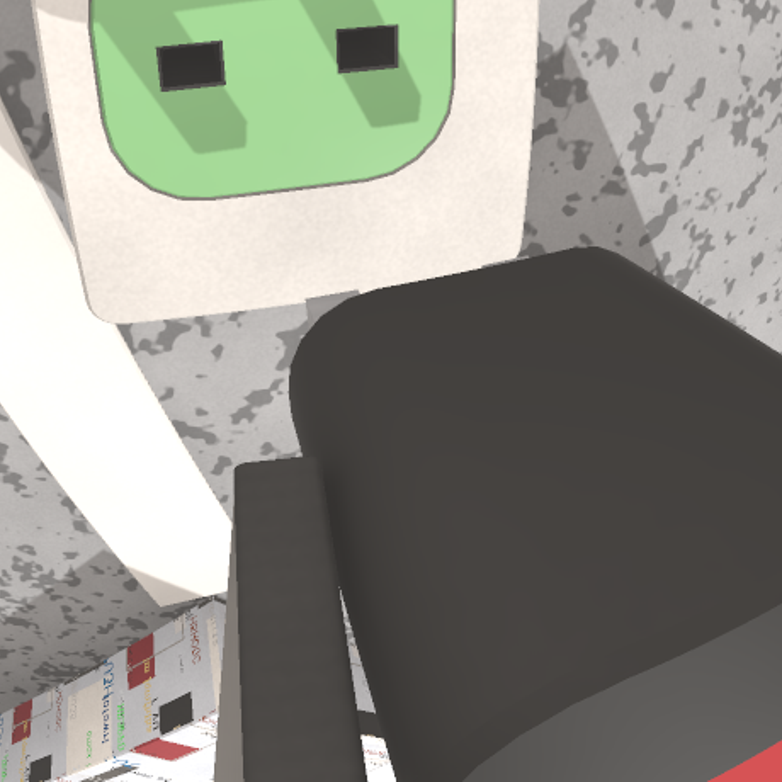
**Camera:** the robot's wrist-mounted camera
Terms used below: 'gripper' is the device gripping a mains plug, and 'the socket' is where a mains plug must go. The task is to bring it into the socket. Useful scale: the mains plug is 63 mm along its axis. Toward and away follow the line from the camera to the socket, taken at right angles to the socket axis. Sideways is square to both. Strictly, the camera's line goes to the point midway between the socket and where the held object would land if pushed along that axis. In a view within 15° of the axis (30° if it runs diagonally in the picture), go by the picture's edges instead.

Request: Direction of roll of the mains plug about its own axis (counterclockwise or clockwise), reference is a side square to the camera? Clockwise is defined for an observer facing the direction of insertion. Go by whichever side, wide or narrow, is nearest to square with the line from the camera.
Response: Clockwise
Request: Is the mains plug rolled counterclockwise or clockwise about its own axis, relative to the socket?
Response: Counterclockwise
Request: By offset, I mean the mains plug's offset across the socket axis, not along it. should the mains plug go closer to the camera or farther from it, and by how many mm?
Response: closer to the camera, 29.2 mm
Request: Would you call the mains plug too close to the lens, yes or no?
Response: No
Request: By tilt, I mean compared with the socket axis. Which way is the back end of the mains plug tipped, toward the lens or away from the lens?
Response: Toward the lens
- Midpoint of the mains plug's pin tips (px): (420,291)
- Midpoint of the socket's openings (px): (280,57)
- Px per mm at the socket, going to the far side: 7.8
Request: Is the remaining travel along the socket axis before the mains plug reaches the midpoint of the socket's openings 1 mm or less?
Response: No
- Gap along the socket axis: 15.7 mm
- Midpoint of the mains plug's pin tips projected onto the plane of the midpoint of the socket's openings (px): (385,229)
